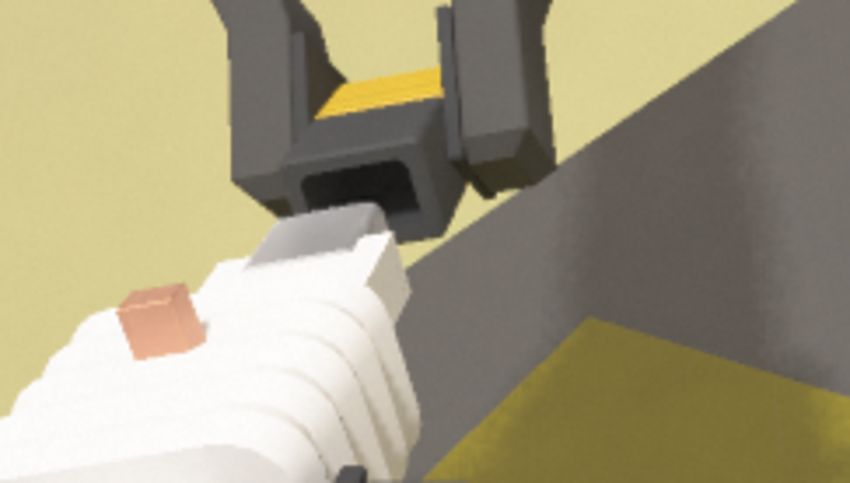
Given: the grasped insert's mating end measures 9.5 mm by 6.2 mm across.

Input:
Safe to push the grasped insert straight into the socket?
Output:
Yes. It's lined up and straight, so push it straight in.
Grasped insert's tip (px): (347, 224)
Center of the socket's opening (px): (361, 201)
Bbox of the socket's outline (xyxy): [297, 157, 425, 243]
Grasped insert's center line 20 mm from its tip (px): (285, 327)
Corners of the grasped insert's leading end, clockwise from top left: (313, 211), (370, 201), (381, 236), (324, 246)
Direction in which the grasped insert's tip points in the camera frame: [0.00, -0.40, 0.92]
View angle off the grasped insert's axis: 27 deg
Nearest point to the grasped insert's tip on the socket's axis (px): (347, 223)
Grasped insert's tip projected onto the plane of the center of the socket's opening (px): (361, 201)
